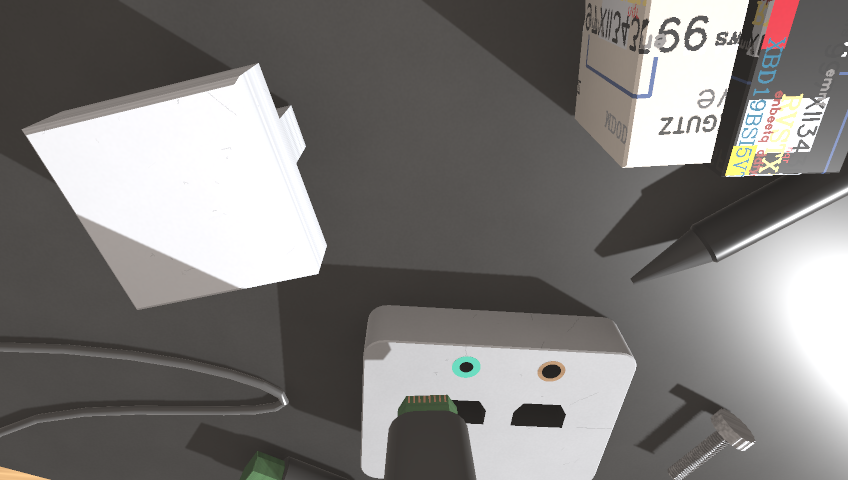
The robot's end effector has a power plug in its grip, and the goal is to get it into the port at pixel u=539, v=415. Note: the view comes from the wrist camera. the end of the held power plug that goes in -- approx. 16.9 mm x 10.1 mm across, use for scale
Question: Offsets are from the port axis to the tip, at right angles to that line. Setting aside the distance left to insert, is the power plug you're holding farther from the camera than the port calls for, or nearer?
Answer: Nearer

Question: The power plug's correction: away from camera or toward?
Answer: Away from the camera.

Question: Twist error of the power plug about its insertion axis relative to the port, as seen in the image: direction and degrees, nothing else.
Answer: counterclockwise 6°

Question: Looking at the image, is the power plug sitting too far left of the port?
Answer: Yes

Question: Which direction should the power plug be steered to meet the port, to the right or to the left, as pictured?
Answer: It should be steered to the right.

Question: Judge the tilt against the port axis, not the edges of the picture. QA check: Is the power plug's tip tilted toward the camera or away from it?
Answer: The tip is tilted 16° away from the camera.

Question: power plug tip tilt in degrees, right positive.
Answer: -3

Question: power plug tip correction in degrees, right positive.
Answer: 3

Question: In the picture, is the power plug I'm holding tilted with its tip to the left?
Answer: Yes
